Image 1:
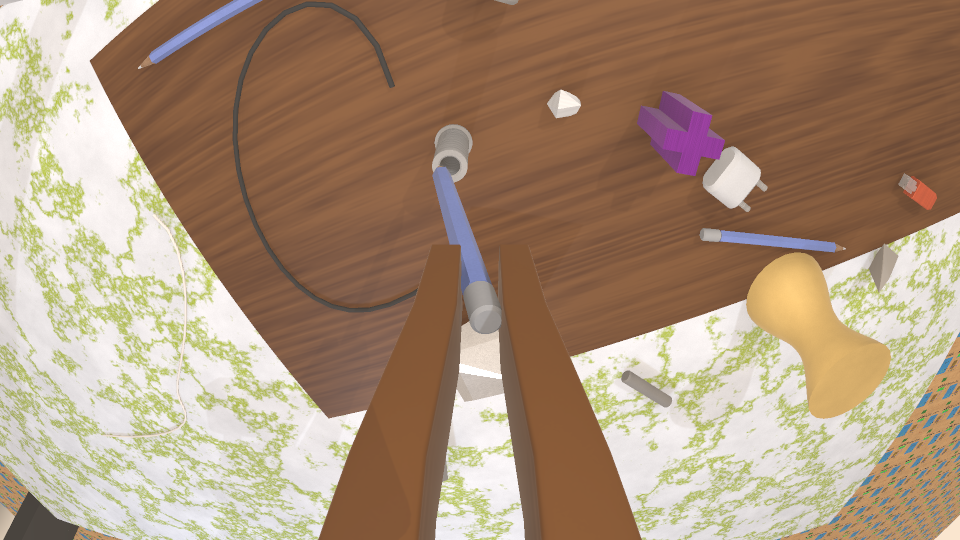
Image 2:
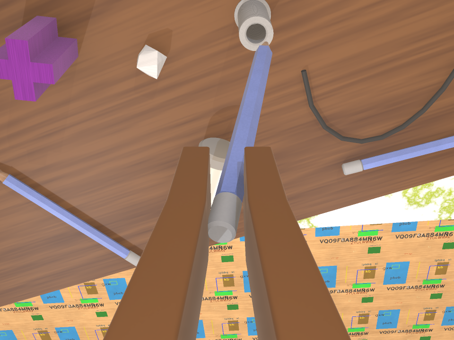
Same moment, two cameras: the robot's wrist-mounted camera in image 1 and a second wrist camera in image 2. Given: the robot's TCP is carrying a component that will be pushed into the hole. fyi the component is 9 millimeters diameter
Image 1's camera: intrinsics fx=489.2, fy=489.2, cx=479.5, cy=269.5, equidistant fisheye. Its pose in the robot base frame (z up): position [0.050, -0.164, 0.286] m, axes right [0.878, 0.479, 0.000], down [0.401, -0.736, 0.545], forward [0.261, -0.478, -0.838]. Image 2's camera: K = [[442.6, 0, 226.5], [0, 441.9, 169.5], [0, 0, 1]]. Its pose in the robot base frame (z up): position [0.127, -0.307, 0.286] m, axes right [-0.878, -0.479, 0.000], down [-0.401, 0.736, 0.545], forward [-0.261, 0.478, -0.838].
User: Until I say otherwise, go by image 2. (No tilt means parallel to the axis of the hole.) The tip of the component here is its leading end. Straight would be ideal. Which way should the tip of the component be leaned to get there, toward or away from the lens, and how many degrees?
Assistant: Away from the lens, 2.5°
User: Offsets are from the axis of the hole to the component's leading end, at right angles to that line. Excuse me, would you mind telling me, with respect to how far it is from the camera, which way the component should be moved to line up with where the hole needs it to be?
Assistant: Nearer the camera
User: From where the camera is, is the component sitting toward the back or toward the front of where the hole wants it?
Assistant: back
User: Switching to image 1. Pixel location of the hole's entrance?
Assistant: [449, 166]
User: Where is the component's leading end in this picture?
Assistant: [438, 166]
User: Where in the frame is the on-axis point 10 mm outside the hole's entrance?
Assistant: [448, 173]
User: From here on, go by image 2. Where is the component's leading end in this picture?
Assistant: [266, 41]
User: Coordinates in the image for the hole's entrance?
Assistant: [256, 34]
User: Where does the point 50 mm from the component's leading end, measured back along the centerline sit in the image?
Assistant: [256, 83]
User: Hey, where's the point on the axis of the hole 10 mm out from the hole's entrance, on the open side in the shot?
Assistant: [257, 39]
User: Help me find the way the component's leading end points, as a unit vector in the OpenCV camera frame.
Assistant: [0.16, -0.61, 0.78]
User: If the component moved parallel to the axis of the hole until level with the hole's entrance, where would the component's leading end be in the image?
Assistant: [265, 38]
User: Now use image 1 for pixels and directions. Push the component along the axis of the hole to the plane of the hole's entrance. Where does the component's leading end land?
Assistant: [439, 162]
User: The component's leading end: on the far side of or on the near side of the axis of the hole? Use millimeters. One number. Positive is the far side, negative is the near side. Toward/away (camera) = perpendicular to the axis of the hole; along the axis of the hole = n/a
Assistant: -1.2
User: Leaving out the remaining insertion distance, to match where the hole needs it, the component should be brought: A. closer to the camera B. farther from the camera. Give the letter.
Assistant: B
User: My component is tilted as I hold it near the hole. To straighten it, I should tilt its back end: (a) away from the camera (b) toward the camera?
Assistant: a
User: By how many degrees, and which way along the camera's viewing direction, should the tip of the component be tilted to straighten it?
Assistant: 6.8° toward the camera
